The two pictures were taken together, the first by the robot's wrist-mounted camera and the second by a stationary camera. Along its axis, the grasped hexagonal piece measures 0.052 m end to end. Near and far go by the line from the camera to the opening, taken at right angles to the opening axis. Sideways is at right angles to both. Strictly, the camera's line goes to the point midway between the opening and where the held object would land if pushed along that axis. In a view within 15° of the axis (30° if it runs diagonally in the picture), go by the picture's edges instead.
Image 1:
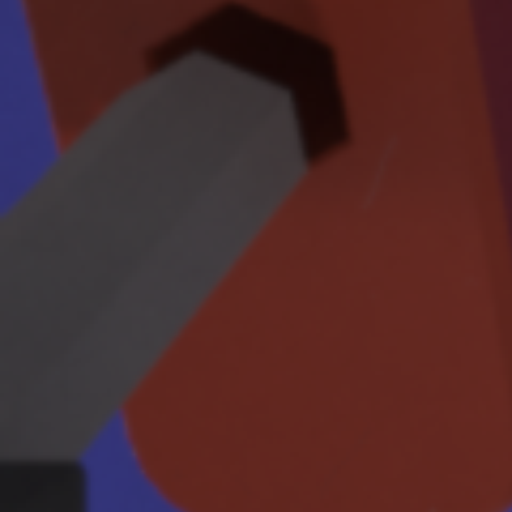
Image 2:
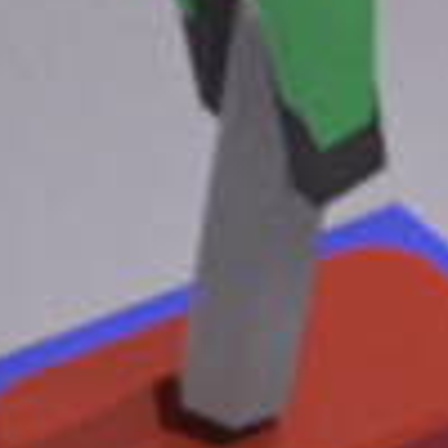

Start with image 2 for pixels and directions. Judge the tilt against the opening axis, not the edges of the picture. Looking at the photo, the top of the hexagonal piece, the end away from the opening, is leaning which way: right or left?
right

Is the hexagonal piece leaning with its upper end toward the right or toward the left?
Its upper end is leaning toward the right.

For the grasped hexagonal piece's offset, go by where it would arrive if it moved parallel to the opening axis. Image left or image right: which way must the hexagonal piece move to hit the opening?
Image left

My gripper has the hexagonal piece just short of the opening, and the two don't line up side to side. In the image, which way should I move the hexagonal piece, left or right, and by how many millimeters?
Left, 2 mm

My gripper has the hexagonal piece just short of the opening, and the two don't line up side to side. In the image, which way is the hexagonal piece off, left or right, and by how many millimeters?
Right, 2 mm

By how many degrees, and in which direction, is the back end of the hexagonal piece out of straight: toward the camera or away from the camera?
3°, away from the camera

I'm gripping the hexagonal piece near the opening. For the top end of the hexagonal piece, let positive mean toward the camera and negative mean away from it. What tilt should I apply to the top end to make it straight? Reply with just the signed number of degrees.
3
